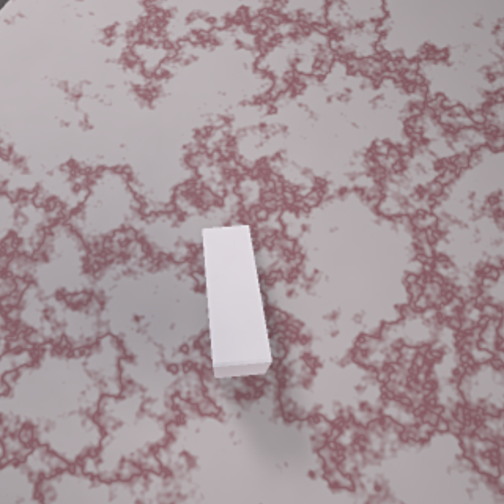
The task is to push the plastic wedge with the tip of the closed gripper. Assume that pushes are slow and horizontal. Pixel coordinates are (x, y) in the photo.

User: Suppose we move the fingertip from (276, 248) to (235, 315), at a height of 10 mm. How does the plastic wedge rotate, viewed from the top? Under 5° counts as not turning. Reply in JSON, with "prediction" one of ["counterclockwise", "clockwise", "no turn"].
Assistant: {"prediction": "counterclockwise"}
